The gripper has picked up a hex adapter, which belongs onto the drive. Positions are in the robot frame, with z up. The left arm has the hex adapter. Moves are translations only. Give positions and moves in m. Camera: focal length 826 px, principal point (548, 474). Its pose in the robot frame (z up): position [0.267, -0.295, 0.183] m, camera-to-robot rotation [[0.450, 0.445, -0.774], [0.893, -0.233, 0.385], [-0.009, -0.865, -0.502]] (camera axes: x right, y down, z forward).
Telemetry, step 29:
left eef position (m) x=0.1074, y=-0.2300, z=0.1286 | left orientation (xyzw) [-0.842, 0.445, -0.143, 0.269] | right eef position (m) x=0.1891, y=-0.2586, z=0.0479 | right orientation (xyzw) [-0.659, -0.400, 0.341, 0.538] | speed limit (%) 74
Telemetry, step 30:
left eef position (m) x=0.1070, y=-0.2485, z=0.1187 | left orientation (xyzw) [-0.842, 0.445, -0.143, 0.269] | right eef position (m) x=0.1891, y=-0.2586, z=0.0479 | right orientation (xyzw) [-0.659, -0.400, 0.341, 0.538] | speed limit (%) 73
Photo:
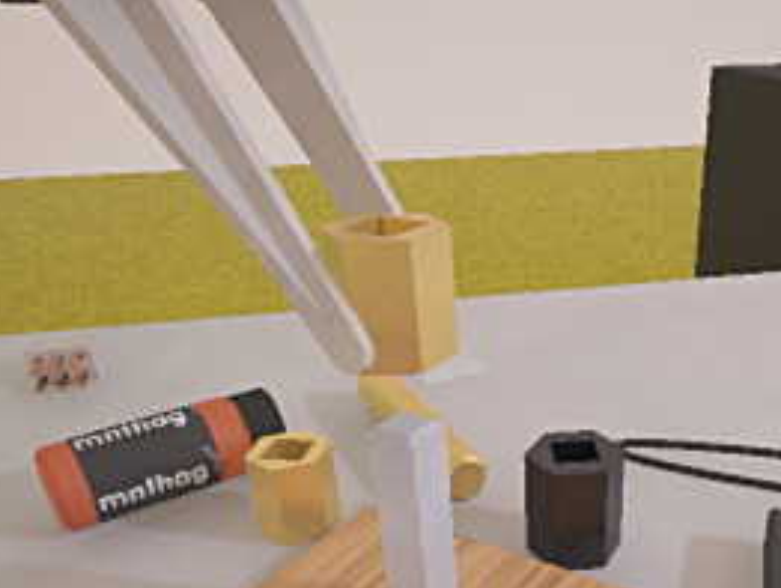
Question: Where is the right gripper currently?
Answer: x=0.1891, y=-0.2586, z=0.0479
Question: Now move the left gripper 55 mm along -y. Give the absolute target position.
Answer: x=0.1070, y=-0.3035, z=0.1187
